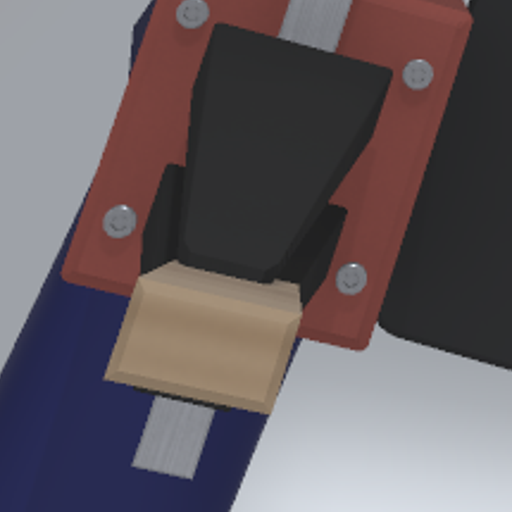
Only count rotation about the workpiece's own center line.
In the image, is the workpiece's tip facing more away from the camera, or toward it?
toward
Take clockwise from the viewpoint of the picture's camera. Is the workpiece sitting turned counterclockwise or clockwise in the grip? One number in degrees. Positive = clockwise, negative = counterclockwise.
-1
